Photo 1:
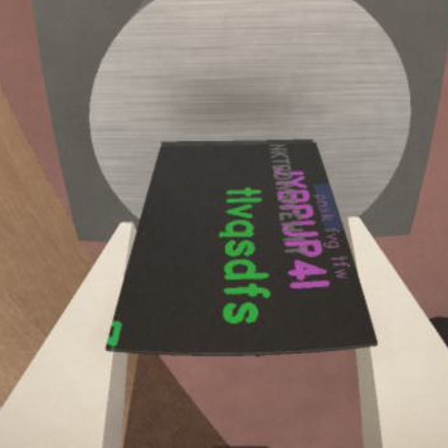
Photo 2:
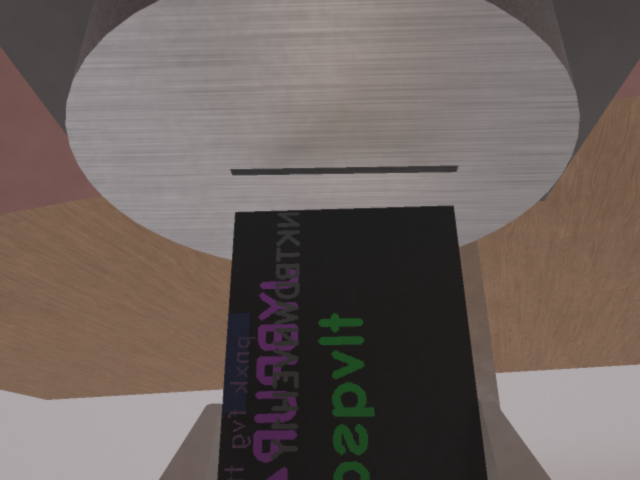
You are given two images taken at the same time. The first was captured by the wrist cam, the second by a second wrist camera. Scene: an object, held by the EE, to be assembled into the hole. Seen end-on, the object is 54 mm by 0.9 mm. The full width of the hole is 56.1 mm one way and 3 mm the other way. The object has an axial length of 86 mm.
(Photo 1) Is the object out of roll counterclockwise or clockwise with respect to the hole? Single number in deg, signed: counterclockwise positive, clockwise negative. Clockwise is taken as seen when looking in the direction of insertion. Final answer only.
+1

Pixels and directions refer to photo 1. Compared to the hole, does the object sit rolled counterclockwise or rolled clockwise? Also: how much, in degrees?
1° counterclockwise

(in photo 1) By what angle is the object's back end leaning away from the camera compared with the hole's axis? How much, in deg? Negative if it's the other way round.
-2

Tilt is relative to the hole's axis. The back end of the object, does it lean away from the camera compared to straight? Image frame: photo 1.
No

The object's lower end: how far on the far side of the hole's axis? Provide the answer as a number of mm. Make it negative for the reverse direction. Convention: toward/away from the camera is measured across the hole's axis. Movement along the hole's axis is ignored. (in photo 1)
-4.2

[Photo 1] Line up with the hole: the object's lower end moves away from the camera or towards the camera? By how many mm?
4.2 mm away
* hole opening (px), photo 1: (237, 144)
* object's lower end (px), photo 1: (238, 145)
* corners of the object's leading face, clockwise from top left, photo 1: (164, 146), (312, 142), (311, 144), (164, 148)
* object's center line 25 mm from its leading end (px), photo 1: (239, 185)
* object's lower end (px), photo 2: (343, 209)
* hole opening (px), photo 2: (343, 170)
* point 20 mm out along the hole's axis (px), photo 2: (344, 243)
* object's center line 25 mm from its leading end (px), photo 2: (346, 306)
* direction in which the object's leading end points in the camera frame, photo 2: [-0.01, -0.91, 0.41]
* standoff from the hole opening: 8.5 mm
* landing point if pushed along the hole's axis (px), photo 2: (342, 179)
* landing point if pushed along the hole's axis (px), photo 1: (237, 133)
